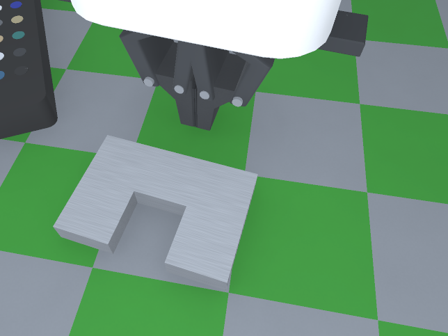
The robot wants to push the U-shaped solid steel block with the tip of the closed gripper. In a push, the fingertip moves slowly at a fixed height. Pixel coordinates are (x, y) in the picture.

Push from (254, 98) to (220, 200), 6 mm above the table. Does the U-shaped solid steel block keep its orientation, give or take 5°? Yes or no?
No
